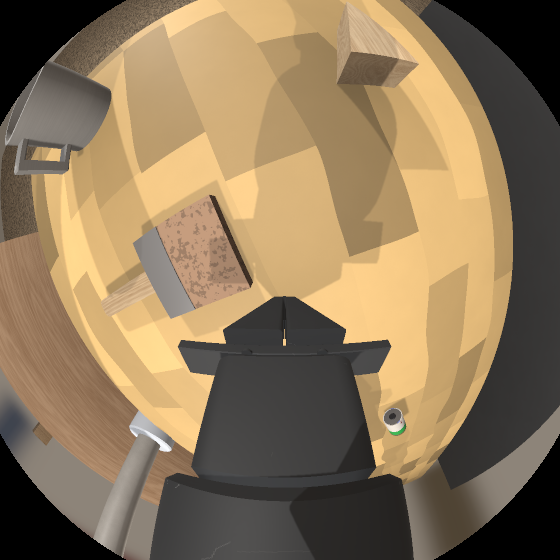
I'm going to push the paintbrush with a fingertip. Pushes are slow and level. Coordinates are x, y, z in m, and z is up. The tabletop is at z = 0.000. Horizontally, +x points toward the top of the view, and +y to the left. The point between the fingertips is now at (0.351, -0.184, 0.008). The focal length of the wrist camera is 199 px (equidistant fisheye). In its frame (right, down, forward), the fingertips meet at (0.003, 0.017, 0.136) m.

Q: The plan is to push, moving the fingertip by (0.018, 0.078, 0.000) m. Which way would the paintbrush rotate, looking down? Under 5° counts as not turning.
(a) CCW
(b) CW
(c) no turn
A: a

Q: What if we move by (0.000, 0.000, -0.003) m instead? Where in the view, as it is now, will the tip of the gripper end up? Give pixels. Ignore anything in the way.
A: (284, 303)

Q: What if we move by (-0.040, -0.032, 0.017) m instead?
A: (327, 363)
